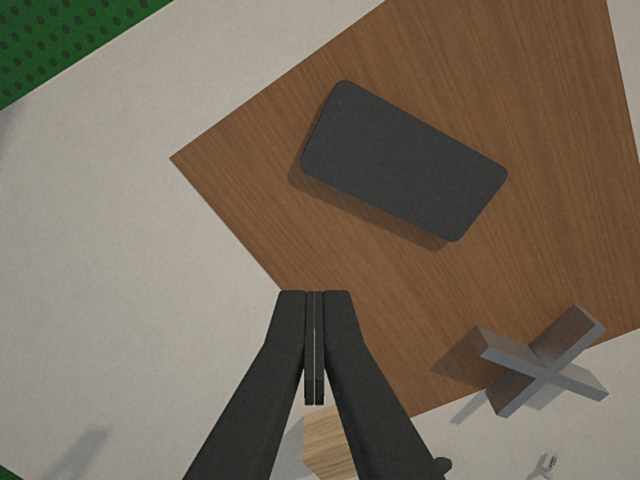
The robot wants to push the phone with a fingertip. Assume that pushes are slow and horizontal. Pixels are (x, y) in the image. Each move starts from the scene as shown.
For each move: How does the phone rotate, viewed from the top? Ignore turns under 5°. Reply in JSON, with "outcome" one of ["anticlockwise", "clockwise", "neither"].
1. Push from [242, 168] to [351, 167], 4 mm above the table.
{"outcome": "neither"}
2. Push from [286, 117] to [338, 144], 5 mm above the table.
{"outcome": "neither"}
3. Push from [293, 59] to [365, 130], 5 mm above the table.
{"outcome": "neither"}
